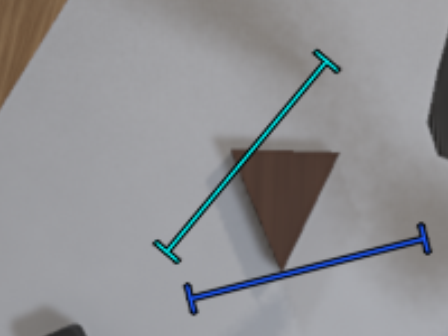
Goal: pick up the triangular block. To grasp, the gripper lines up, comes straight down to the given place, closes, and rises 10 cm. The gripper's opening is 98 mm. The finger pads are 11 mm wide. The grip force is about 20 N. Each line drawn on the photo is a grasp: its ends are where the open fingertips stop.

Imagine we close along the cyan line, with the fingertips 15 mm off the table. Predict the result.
The fingers miss it, and close on air.
